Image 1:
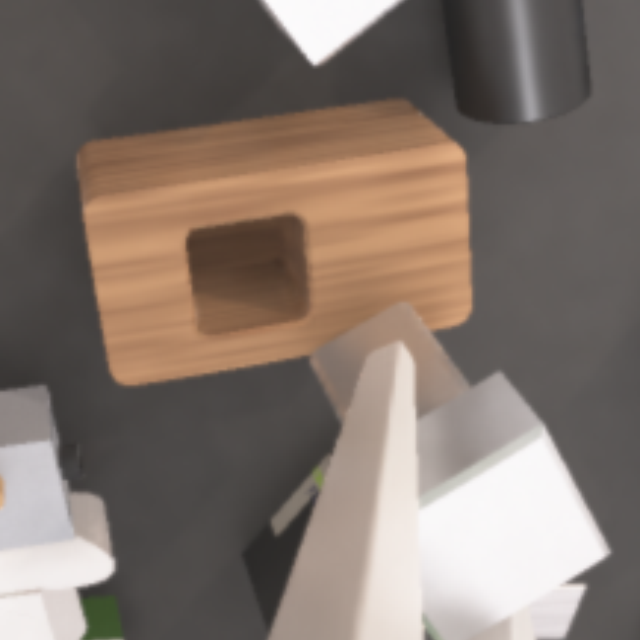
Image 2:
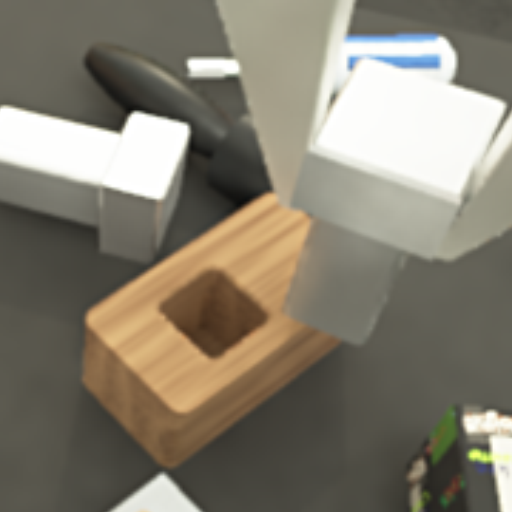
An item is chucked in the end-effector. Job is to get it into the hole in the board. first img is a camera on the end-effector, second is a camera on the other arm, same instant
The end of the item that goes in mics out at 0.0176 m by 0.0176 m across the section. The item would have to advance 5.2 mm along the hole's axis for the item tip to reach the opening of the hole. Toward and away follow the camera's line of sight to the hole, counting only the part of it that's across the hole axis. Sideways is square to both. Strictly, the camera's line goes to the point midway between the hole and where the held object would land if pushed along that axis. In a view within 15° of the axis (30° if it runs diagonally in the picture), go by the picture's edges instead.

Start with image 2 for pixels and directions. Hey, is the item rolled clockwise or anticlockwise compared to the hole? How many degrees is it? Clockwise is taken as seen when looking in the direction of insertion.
Anticlockwise, 22 degrees
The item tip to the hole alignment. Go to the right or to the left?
Left
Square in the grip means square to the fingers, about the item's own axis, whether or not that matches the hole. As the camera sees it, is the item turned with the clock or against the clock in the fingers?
with
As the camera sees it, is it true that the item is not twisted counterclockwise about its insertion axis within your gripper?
Yes
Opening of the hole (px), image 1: (250, 277)
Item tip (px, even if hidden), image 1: (379, 365)
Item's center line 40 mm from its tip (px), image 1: (469, 510)
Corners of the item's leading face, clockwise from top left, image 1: (313, 353), (401, 303), (441, 376), (357, 424)
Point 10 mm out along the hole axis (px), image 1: (263, 306)
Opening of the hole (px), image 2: (213, 310)
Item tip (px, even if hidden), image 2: (334, 302)
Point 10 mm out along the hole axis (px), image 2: (220, 281)
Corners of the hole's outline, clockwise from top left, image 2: (153, 305), (214, 264), (273, 316), (212, 360)
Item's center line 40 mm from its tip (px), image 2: (392, 161)
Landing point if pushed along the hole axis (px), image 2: (327, 317)
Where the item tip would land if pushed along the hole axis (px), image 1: (369, 350)
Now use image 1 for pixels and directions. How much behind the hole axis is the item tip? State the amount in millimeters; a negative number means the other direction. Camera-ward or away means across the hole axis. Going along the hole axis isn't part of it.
21
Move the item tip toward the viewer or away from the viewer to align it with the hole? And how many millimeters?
Toward, 21 mm
